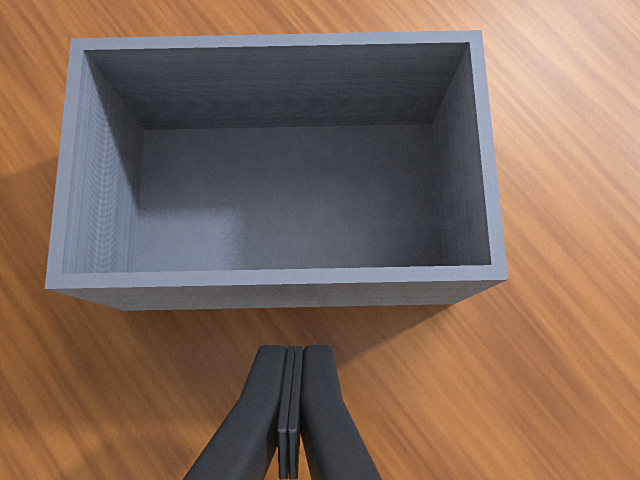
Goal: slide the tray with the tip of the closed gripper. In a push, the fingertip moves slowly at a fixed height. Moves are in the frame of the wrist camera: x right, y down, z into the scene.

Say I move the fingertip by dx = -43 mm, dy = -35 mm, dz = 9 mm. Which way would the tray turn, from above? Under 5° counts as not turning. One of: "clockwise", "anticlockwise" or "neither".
clockwise
